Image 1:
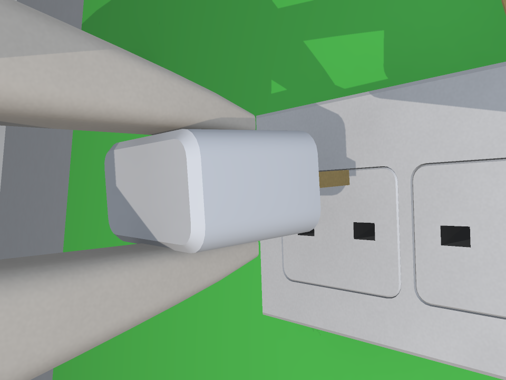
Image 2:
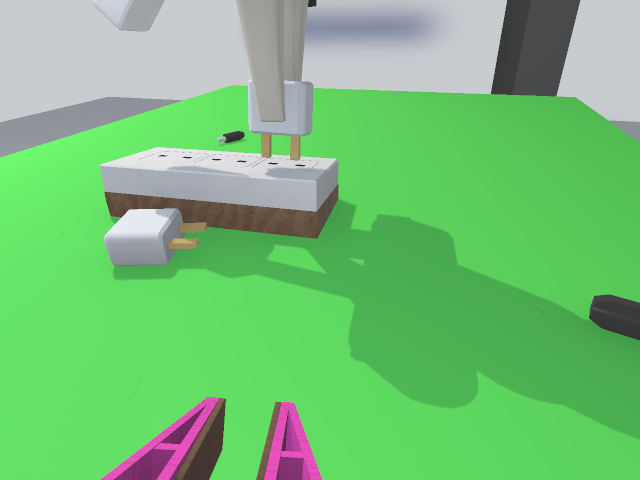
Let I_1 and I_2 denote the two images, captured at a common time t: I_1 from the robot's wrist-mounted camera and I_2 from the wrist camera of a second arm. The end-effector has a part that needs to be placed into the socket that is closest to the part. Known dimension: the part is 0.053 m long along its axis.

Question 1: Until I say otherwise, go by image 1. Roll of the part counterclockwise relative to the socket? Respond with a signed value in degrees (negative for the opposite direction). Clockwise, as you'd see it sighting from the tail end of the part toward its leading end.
-1
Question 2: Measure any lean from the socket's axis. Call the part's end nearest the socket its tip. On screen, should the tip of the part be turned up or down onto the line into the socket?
down
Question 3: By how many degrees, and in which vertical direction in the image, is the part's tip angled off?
3° up
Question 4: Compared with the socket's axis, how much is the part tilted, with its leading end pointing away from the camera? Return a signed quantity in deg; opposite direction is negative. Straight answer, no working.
-1
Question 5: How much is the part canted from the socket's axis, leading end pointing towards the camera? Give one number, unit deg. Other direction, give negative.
1
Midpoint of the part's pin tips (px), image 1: x=311, y=178
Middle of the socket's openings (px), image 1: x=333, y=229
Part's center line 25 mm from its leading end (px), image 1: x=243, y=184
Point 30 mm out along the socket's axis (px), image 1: x=257, y=239
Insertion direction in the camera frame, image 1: [0.76, -0.03, 0.65]
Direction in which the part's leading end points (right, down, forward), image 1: [0.77, -0.07, 0.64]
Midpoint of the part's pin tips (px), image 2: x=280, y=158
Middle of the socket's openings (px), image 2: x=286, y=164
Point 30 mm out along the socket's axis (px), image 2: x=285, y=124
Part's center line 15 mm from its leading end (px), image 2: x=280, y=137
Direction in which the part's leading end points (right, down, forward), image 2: [-0.04, 0.94, 0.35]
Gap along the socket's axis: 7.9 mm
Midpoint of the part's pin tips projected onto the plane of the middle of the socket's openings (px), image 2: x=281, y=169
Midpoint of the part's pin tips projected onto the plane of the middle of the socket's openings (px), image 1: x=328, y=178
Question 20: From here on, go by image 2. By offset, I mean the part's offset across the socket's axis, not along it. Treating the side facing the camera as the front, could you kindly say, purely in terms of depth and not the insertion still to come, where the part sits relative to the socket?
In front of it
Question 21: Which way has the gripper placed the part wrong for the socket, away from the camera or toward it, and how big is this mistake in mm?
Toward the camera, 14.7 mm.
